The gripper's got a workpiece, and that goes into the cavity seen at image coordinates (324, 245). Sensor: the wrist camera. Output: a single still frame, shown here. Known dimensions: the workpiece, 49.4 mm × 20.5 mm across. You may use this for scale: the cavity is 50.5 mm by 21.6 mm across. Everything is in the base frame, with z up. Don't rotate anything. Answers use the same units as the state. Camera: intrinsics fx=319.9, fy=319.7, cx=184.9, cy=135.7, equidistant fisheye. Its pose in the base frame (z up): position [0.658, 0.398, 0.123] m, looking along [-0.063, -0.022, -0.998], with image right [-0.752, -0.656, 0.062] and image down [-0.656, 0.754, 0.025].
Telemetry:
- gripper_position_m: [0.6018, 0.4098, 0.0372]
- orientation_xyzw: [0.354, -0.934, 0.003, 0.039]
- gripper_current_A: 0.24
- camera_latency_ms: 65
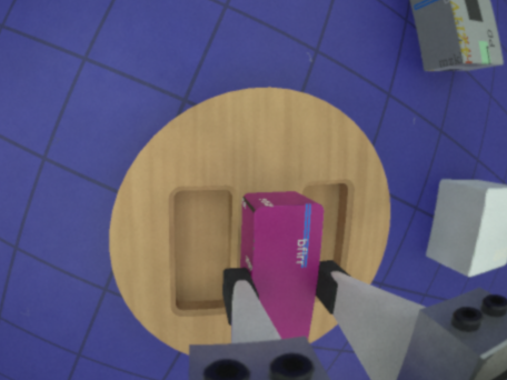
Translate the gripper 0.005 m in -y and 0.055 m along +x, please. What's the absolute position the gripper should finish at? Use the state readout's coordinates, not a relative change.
[0.6568, 0.4048, 0.0372]
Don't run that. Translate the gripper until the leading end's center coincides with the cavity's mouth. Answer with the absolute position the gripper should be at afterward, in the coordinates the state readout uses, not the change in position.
[0.5798, 0.3924, 0.0262]
